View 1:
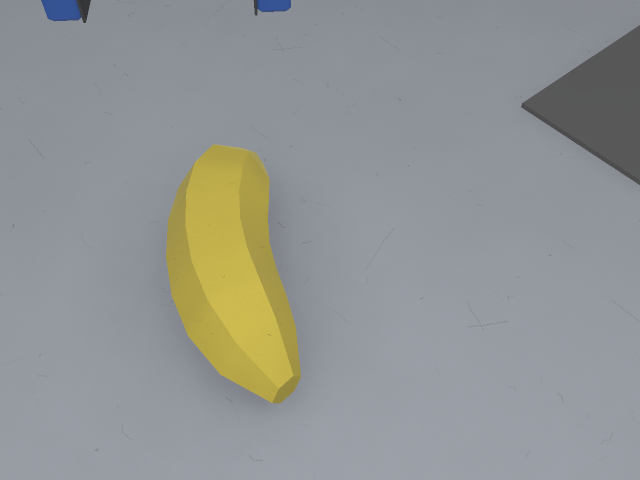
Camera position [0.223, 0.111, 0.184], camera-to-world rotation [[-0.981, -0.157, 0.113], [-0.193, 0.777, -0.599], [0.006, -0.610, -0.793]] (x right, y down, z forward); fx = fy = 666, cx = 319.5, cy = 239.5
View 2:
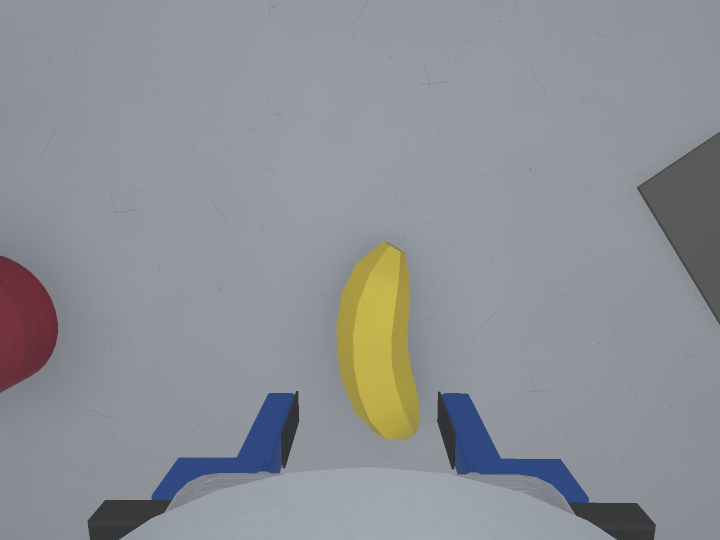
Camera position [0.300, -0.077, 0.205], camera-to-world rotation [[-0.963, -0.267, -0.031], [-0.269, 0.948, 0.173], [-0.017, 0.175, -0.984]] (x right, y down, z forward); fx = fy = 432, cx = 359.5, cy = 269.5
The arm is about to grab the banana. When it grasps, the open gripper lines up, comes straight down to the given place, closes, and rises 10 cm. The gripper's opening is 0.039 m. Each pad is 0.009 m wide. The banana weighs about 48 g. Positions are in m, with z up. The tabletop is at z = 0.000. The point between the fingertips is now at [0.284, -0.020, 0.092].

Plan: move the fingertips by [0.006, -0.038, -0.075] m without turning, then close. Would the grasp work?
No

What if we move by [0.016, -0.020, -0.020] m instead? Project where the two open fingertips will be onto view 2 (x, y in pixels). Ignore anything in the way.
[274, 306] and [397, 305]

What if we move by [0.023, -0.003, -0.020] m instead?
[243, 349] and [363, 349]
